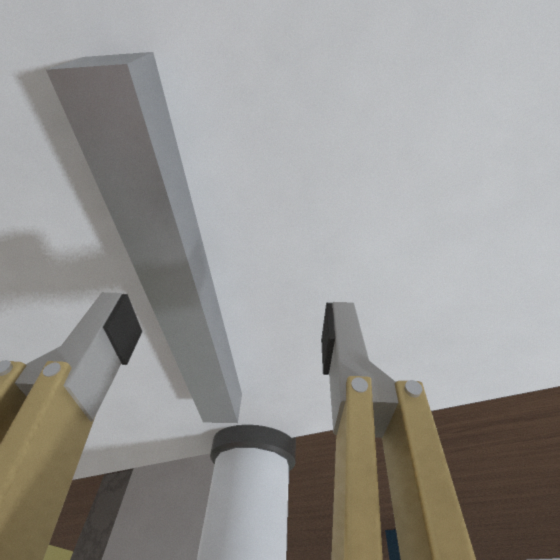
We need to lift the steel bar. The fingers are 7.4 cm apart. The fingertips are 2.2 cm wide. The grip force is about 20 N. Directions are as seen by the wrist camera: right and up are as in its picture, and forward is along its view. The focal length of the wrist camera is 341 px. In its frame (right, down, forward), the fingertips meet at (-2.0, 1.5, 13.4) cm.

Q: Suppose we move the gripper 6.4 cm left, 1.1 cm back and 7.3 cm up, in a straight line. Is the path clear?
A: Yes

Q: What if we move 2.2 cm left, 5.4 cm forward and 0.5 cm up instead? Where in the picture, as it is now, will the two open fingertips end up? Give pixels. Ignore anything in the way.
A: (137, 294) and (270, 300)

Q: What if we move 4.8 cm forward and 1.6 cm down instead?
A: (174, 333) and (311, 340)
